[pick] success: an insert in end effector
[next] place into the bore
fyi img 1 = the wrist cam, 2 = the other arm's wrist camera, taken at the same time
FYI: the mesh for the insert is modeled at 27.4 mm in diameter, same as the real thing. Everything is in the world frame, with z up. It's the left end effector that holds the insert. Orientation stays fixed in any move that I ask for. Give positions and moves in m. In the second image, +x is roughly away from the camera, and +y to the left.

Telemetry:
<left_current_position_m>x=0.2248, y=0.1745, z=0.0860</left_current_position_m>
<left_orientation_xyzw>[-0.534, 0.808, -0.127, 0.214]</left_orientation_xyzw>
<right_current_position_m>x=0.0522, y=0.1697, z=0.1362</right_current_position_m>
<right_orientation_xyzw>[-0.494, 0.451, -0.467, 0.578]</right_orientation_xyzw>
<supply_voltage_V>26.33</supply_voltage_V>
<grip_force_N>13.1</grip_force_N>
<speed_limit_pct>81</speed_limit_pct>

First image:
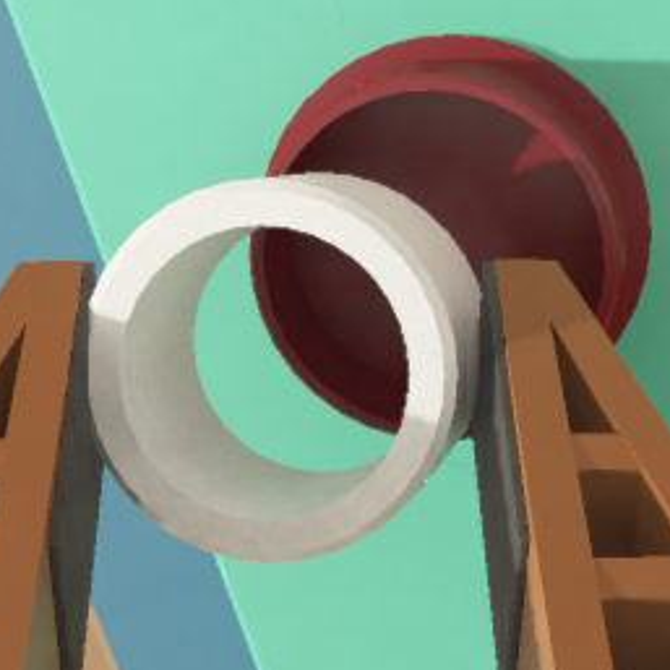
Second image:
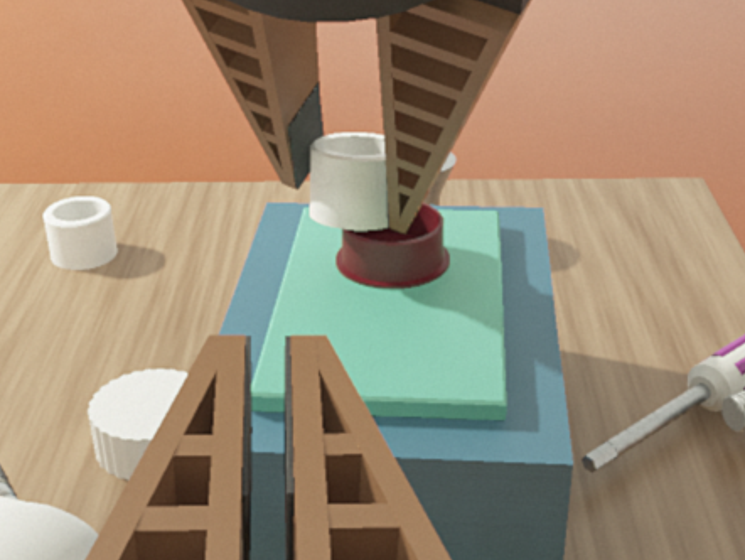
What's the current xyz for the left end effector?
x=0.2248, y=0.1745, z=0.0860
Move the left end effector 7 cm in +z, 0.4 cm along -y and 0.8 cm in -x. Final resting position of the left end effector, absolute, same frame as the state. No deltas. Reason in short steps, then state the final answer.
Now at x=0.2248, y=0.1745, z=0.0860
Move by x=-0.0080, y=-0.0040, z=0.0700
x: 0.2248 - 0.0080 = 0.2168
y: 0.1745 - 0.0040 = 0.1705
z: 0.0860 + 0.0700 = 0.1560
Final answer: x=0.2168, y=0.1705, z=0.1560
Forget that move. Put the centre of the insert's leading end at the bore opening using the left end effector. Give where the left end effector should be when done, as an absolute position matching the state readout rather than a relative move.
x=0.2278, y=0.1643, z=0.0828
